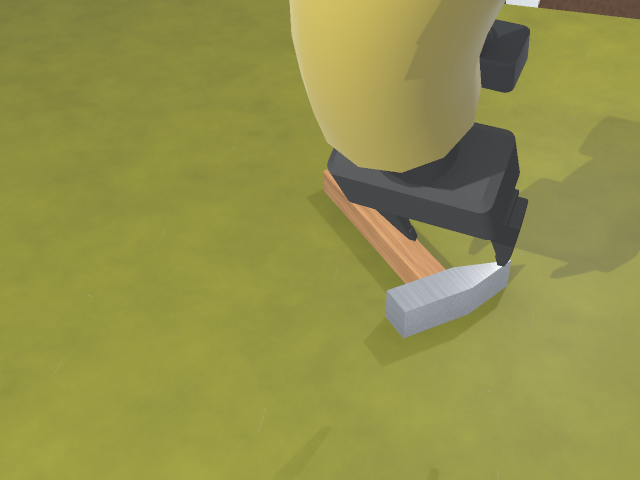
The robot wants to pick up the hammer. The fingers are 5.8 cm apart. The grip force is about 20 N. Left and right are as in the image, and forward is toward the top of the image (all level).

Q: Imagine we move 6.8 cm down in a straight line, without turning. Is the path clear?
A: No
